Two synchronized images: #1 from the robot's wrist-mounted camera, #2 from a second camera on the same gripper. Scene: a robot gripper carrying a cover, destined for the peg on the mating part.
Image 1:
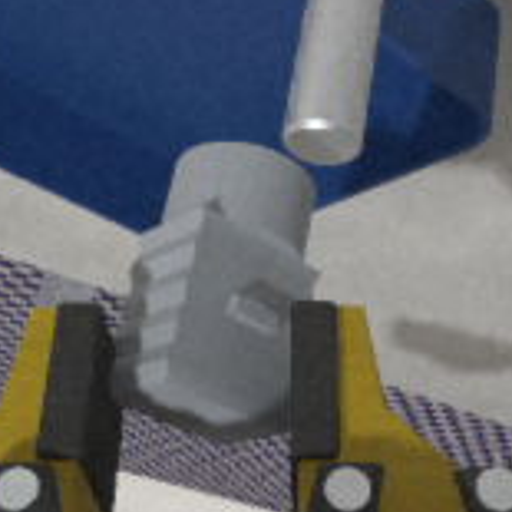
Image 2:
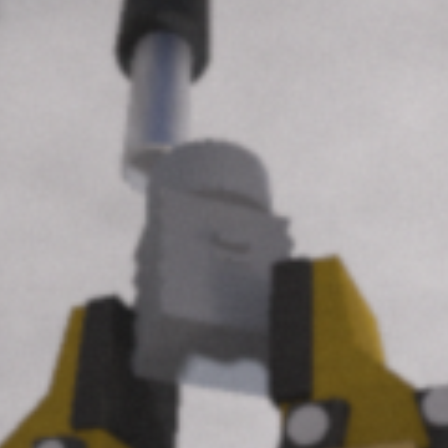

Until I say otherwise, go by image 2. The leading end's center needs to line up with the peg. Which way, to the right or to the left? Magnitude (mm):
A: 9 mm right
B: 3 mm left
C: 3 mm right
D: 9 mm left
D
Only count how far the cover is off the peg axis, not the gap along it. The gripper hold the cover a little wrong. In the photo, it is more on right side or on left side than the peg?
Right side
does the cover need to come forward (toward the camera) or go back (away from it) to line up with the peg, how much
back, 3 mm
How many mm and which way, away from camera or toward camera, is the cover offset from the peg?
3 mm toward the camera.
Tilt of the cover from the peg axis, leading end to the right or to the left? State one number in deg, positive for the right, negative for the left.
-2
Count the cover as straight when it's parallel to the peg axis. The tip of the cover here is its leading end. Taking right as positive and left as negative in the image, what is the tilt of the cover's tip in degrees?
-2°
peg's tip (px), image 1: x=320, y=147
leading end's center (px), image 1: x=246, y=180
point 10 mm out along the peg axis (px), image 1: x=310, y=211
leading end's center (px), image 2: x=208, y=186
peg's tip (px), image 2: x=154, y=173
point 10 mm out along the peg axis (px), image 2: x=152, y=214
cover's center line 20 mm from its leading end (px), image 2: x=213, y=281
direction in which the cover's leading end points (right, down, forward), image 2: [-0.09, -0.71, 0.70]
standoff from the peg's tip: 7 mm
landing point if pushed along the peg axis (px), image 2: x=208, y=158
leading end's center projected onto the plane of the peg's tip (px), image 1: x=254, y=136
